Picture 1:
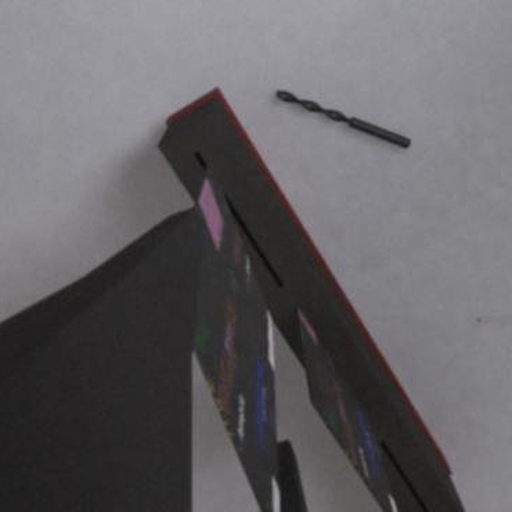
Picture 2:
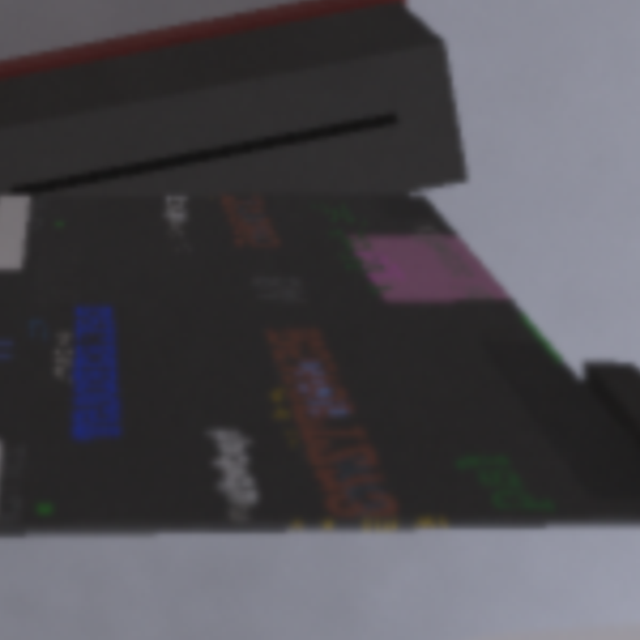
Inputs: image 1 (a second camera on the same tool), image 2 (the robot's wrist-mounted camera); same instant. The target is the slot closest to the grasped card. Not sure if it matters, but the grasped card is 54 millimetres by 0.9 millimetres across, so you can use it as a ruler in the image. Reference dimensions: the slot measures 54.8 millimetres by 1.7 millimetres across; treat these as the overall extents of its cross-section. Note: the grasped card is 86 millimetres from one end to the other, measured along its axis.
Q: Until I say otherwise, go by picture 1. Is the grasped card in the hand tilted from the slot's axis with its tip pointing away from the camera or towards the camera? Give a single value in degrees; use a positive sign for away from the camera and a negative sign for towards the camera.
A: 1
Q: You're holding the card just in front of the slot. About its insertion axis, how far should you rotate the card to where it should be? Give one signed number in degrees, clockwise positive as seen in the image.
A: -11°
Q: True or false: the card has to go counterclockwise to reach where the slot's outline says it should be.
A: True.
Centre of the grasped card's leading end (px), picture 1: (241,243)
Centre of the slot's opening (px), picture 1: (240,222)
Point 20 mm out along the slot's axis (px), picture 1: (240,245)
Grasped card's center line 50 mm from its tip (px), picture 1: (235,324)
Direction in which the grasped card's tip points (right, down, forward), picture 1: [0.03, -0.27, 0.96]
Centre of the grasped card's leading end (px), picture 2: (211,198)
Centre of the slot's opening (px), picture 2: (203,155)
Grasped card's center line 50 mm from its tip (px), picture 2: (257,341)
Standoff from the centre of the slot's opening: 19 mm
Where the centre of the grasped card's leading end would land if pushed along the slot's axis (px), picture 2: (203,158)
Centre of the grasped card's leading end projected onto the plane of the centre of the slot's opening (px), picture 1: (241,221)
